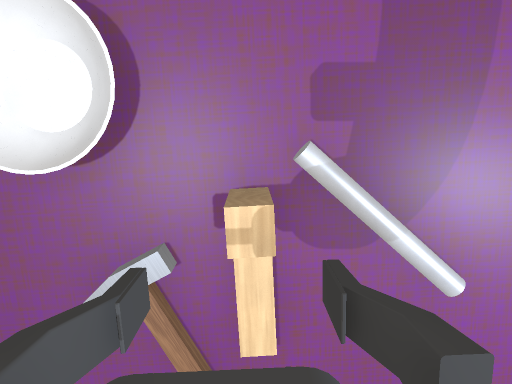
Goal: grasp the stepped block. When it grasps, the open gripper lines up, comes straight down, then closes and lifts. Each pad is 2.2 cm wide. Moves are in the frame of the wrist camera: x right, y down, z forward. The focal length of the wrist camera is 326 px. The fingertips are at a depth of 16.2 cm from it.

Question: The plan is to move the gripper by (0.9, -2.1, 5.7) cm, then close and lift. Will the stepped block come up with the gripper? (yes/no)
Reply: no

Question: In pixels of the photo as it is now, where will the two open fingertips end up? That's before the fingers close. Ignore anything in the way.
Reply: (190, 231) and (318, 226)

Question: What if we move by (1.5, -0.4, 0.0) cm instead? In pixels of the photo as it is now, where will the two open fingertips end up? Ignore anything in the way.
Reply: (179, 279) and (353, 272)

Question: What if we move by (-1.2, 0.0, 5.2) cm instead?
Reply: (156, 264) and (288, 259)

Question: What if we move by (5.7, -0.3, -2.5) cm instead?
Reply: (266, 299) and (471, 290)

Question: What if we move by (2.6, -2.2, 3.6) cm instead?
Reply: (210, 234) and (352, 228)

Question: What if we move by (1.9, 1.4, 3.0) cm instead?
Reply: (198, 297) and (344, 291)

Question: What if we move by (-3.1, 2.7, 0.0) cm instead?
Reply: (85, 342) and (259, 334)

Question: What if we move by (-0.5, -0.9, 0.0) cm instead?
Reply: (138, 270) and (312, 263)
